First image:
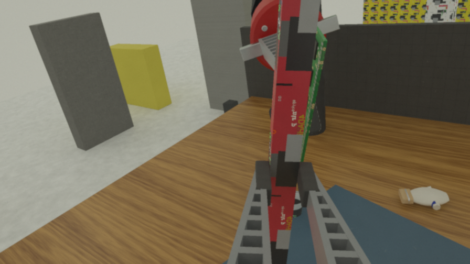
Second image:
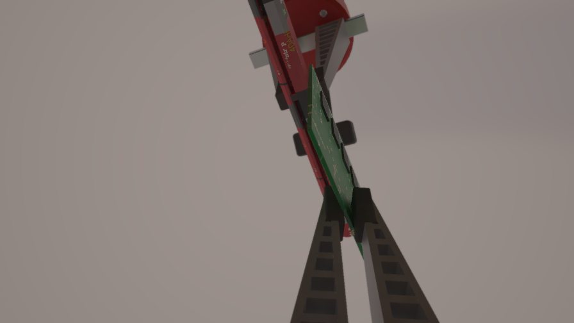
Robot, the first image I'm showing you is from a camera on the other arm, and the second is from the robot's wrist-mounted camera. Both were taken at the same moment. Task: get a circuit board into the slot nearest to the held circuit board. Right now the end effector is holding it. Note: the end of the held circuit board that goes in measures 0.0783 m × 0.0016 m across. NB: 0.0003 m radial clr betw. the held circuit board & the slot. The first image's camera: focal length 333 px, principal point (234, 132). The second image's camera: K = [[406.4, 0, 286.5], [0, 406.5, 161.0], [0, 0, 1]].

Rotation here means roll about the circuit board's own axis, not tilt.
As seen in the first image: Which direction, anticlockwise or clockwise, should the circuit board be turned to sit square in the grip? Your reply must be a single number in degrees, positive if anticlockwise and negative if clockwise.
+24

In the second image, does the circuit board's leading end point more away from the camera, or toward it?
Away

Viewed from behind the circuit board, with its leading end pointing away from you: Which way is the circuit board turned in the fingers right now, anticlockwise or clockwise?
Anticlockwise

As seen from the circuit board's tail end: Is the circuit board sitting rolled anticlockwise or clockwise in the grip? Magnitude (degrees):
Anticlockwise, 24°
